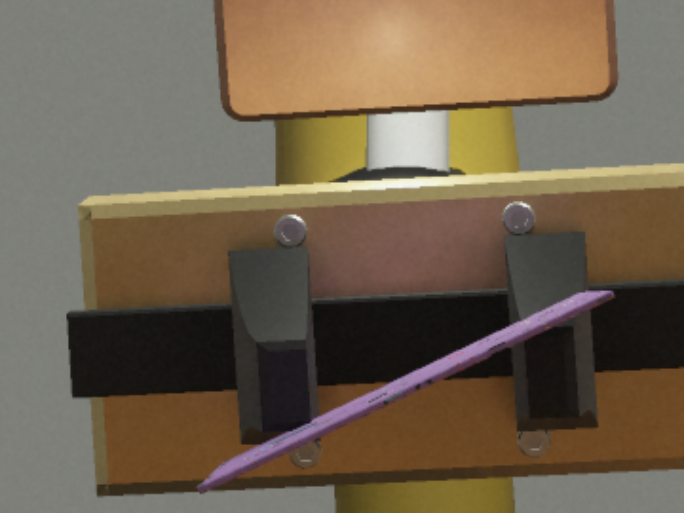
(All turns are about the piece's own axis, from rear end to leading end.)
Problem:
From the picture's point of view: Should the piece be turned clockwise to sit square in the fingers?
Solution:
Yes
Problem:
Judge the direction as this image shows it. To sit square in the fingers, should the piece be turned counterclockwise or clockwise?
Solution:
Clockwise
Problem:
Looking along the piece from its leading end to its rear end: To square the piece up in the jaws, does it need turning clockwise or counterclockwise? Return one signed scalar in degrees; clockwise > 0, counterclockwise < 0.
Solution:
22
